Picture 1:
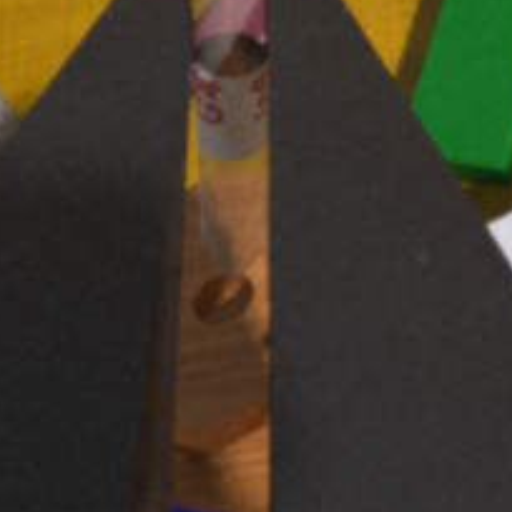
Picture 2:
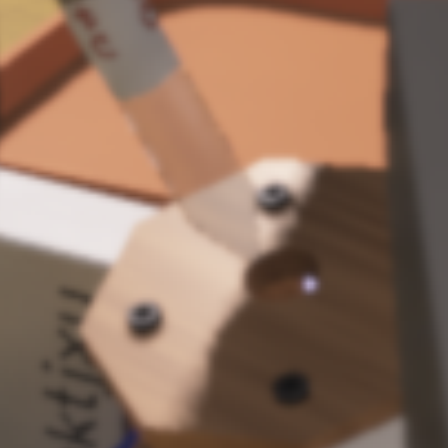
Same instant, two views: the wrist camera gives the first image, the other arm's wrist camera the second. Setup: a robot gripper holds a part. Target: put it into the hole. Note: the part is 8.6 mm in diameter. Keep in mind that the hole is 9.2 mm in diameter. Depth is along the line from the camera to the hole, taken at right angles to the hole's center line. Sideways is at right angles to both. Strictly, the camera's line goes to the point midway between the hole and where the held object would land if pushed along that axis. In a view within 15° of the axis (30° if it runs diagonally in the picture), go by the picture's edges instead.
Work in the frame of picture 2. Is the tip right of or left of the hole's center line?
Left

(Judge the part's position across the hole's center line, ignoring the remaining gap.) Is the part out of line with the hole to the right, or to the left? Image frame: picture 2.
left

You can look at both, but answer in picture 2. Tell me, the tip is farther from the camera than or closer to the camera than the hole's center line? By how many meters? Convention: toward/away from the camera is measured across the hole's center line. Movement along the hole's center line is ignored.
0.0013 m farther

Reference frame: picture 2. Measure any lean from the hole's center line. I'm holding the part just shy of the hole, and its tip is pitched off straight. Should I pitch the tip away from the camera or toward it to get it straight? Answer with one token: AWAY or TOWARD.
AWAY

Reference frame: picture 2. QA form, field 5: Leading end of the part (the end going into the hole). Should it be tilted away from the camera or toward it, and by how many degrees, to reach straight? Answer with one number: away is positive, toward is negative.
14°

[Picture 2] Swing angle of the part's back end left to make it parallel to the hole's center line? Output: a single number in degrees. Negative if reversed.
-14
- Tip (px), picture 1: [234, 276]
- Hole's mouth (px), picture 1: [223, 298]
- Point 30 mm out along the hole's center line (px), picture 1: [136, 151]
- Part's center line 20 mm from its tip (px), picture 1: [232, 172]
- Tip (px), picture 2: [252, 256]
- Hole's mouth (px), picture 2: [280, 273]
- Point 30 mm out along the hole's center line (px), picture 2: [228, 75]
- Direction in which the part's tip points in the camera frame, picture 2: [0.45, 0.80, 0.39]
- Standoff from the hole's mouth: 0.0026 m
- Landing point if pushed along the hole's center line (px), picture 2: [256, 272]
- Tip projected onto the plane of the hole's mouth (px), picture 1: [241, 287]

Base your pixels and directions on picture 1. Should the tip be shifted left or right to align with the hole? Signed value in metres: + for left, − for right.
+0.0029
